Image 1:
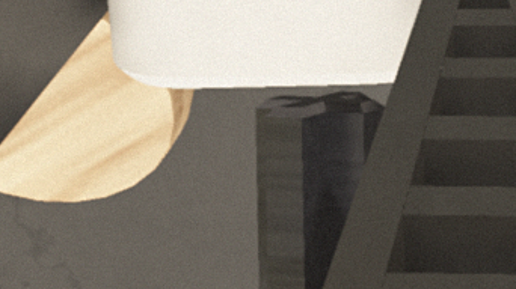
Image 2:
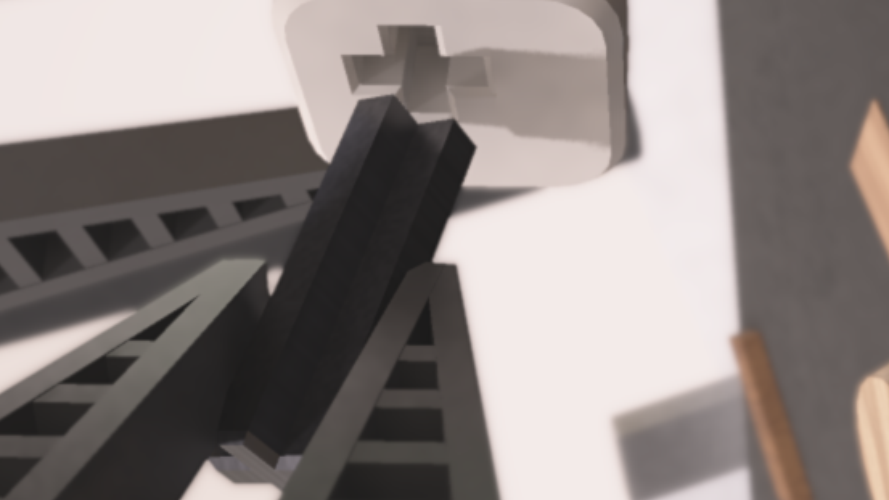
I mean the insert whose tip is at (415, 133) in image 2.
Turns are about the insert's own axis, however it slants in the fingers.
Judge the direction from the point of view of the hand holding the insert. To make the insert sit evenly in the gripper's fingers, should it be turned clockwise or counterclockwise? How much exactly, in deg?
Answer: 26° clockwise
